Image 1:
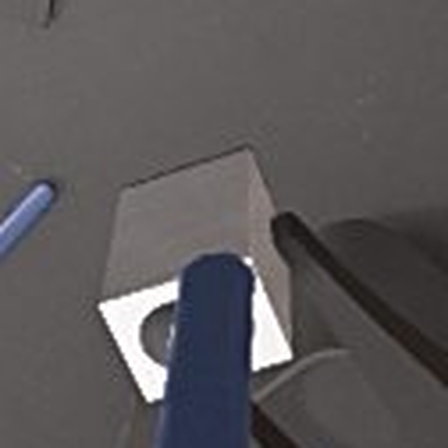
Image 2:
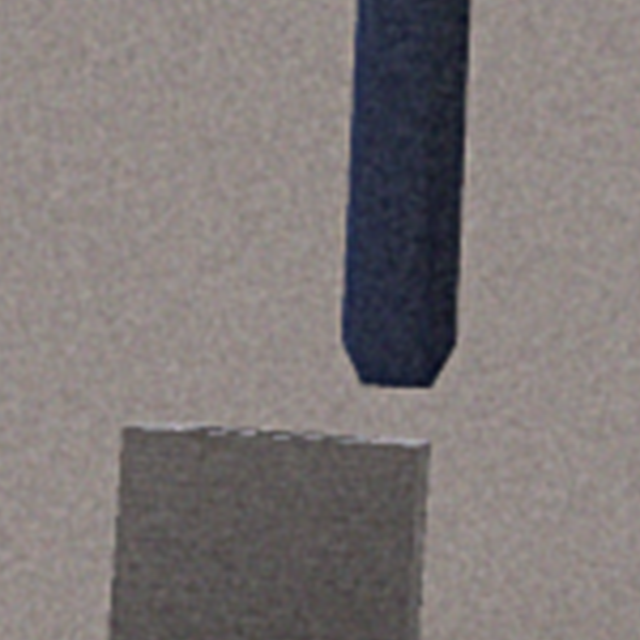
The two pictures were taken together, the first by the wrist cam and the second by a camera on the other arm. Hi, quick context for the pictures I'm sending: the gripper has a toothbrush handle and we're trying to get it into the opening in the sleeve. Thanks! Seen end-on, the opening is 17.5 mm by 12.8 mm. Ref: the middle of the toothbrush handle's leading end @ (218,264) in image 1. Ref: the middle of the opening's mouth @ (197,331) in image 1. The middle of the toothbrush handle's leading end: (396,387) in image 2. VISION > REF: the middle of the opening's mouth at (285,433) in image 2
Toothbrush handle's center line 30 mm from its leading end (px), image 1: (207,390)
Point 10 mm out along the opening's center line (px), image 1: (194,371)
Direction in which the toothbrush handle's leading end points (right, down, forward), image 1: [0.02, -0.50, 0.86]
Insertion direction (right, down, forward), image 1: [0.00, -0.51, 0.86]
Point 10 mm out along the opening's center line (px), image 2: (293,311)
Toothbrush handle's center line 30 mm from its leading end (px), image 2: (411,51)
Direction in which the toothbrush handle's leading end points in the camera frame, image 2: [-0.05, 1.00, -0.07]
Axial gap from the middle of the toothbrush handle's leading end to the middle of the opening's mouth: 4.3 mm
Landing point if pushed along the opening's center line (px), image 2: (393,436)
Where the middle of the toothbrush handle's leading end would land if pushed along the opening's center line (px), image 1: (218,248)
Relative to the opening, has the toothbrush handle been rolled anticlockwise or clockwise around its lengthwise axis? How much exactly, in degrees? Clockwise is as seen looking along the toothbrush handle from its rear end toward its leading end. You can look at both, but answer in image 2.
Clockwise, 14°
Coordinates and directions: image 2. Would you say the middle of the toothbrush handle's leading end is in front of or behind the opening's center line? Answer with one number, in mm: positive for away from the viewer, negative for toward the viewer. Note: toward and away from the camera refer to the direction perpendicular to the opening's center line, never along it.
11.1
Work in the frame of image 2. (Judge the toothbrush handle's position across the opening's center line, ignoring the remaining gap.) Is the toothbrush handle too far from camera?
Yes
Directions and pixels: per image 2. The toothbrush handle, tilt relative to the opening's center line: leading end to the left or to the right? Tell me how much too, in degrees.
Right, 1°
